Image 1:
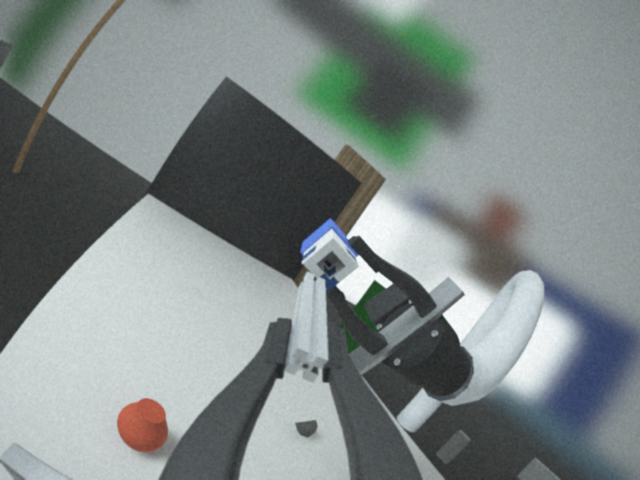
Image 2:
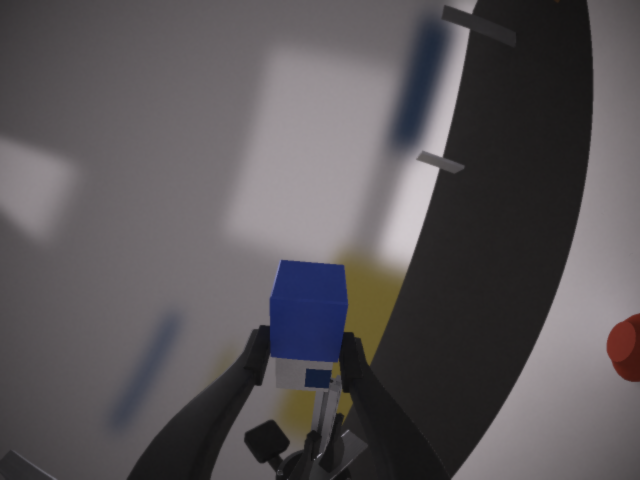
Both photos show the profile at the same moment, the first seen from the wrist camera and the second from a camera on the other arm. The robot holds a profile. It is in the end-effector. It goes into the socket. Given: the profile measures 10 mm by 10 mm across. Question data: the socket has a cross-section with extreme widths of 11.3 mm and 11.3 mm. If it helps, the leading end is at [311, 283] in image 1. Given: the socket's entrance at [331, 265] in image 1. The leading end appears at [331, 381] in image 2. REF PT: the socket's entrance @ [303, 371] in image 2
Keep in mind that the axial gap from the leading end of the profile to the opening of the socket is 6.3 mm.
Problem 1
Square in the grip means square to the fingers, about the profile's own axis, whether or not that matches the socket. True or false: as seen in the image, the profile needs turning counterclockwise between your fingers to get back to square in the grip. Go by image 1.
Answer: True
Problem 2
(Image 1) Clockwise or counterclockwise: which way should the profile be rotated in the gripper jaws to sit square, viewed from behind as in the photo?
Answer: Counterclockwise
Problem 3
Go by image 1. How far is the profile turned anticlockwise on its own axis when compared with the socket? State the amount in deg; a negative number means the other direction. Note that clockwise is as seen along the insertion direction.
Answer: +21
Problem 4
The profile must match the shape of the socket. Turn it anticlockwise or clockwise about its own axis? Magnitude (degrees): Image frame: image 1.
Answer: 21° clockwise
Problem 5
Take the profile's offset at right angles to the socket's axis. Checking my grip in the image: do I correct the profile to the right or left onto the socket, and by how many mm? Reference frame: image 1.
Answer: Right, 10.1 mm
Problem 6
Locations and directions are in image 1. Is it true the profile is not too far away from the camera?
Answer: No
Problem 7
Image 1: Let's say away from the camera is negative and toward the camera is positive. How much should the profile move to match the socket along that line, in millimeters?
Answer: +8.0 mm
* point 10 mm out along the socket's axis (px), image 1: [331, 271]
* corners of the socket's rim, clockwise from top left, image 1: [315, 264], [332, 250], [346, 265], [329, 279]
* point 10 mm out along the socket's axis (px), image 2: [302, 384]
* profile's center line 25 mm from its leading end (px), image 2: [325, 409]
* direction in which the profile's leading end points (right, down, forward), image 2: [0.08, -0.90, -0.43]
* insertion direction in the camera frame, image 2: [0.08, -0.90, -0.43]
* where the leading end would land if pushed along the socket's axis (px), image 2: [332, 372]
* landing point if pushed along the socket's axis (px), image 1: [312, 279]
